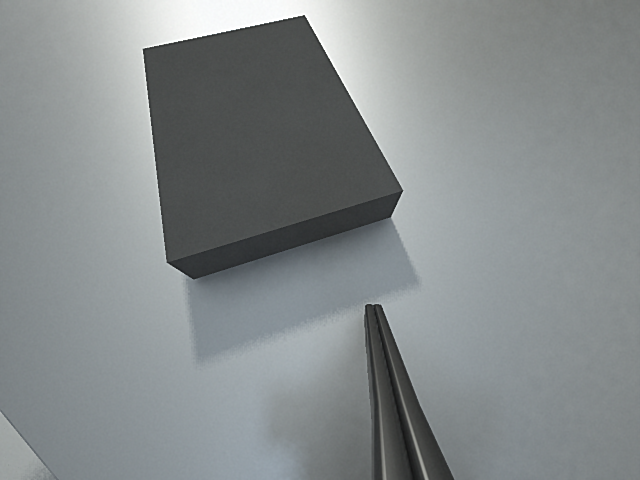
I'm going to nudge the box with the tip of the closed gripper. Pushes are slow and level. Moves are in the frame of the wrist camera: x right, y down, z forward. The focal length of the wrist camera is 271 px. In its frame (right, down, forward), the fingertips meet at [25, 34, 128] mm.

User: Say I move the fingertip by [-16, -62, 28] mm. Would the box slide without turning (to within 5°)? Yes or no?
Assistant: No
